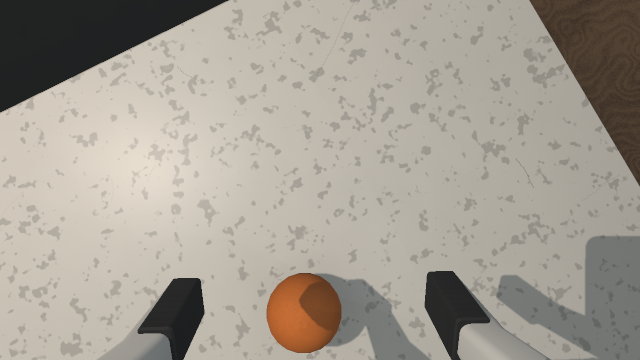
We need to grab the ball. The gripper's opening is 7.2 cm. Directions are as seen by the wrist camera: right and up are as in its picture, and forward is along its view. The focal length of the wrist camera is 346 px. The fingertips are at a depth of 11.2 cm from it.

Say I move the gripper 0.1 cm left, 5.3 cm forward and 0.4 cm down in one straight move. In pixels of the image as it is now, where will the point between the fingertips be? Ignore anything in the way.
(314, 265)

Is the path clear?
Yes.

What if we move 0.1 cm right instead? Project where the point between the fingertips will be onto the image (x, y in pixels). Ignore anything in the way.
(316, 293)

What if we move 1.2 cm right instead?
(352, 293)

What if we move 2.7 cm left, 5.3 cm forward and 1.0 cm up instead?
(261, 235)

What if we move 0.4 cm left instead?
(304, 293)
